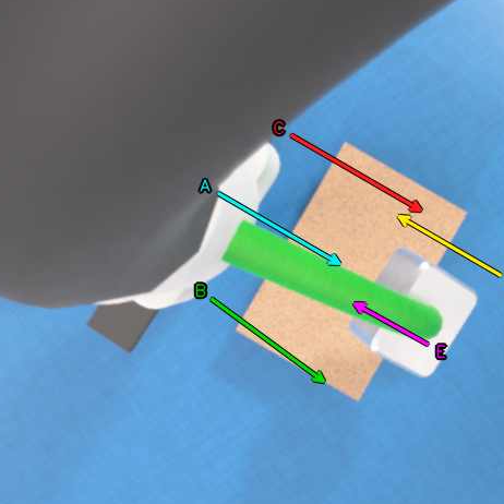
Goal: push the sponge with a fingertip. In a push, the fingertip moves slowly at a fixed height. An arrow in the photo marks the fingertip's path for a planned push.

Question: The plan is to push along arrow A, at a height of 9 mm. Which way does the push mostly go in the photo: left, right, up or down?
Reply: right

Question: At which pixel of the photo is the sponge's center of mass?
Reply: (352, 270)

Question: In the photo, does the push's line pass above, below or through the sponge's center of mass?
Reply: Through it

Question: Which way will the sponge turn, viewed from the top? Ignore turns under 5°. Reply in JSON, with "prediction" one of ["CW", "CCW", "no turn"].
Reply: {"prediction": "no turn"}
